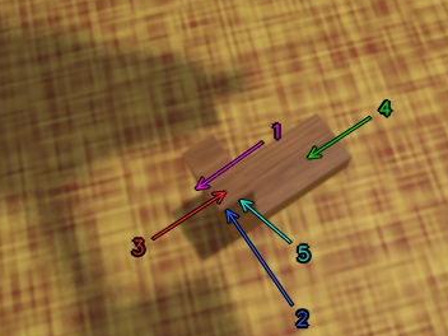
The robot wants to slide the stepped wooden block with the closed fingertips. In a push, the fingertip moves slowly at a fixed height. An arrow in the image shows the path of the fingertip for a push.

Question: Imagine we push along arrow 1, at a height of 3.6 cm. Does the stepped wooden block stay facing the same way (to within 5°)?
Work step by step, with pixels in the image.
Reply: The push goes from (262, 142) to (197, 188).
In the image, it goes mostly left.
The center of mass is at (257, 180). Projected to the push's height, it's at (255, 166).
The push's line passes above the center of mass.
Pushing left, above the center of mass, turns it counterclockwise.
Answer: No
